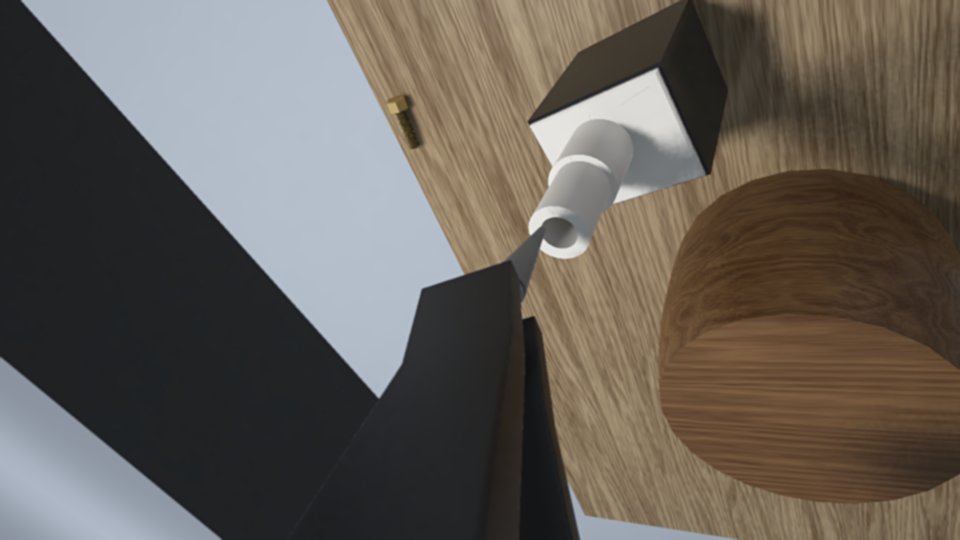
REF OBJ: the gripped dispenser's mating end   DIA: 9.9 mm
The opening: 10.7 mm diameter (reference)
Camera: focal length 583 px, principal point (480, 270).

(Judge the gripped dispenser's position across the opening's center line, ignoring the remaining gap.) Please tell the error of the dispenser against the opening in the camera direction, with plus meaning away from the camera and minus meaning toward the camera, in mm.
-4.8 mm
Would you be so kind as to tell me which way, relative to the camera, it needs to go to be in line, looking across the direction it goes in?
Away from the camera
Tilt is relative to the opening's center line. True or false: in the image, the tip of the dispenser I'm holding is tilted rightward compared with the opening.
True
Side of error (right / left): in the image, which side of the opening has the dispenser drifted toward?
Left
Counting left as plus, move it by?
-4.4 mm
